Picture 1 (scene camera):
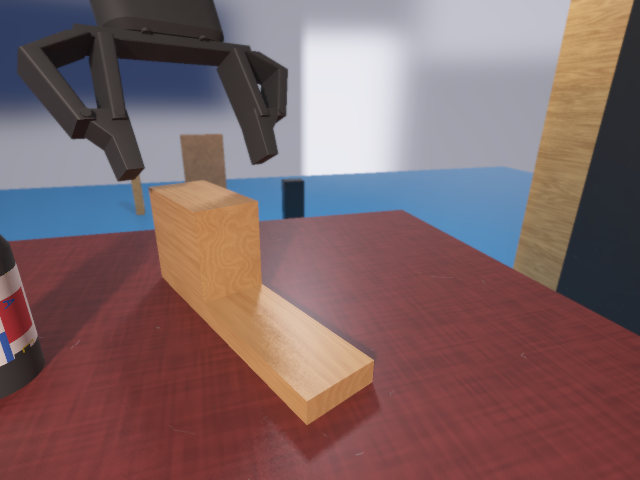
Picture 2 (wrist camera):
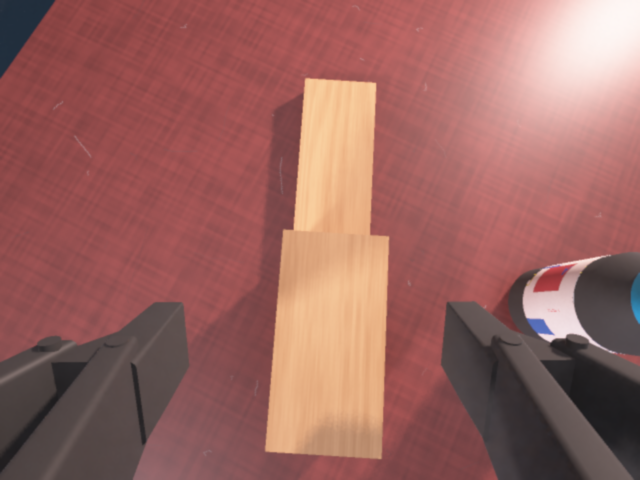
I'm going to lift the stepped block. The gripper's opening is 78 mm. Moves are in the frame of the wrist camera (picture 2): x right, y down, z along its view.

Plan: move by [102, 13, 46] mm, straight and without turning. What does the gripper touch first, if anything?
The stepped block

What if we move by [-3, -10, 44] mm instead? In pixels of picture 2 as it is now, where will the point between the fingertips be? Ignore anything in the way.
[308, 283]

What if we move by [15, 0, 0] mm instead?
[365, 335]

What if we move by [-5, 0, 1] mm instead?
[300, 334]

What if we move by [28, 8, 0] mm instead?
[408, 362]
